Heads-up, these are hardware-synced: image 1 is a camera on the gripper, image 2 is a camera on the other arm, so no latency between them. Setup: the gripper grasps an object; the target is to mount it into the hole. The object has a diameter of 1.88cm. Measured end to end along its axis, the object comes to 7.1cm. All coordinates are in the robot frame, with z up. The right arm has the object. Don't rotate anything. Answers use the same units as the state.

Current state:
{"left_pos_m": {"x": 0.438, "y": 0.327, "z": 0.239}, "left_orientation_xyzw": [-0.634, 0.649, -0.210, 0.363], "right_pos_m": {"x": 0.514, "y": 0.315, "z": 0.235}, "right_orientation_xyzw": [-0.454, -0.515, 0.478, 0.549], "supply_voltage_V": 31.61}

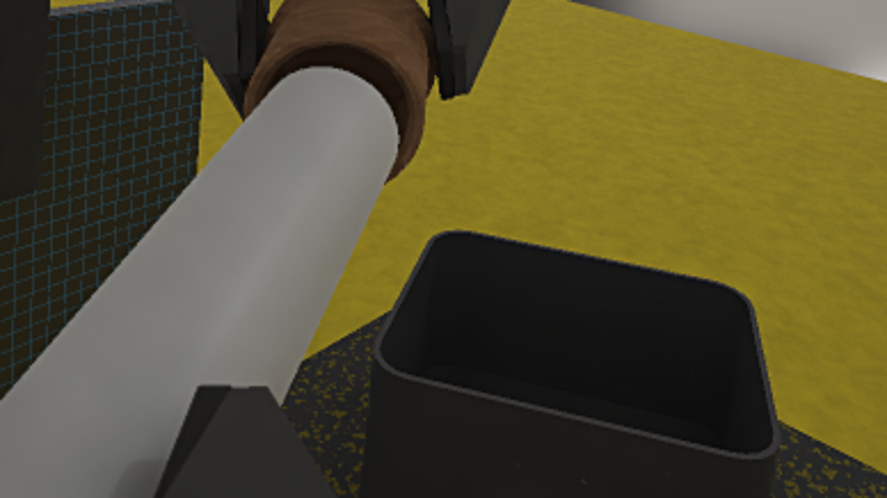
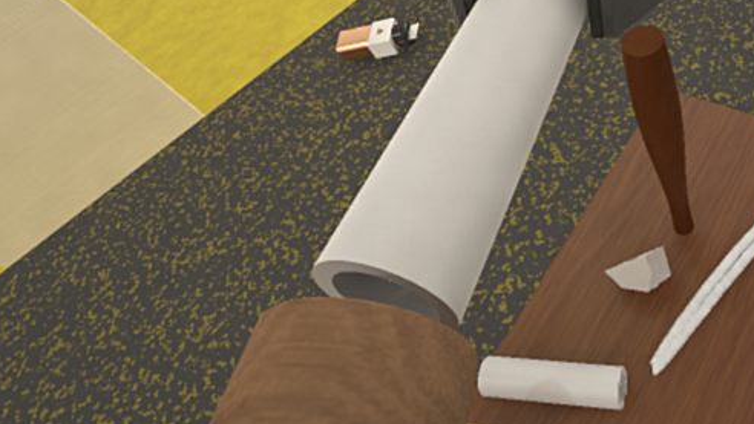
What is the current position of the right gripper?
{"x": 0.514, "y": 0.315, "z": 0.235}
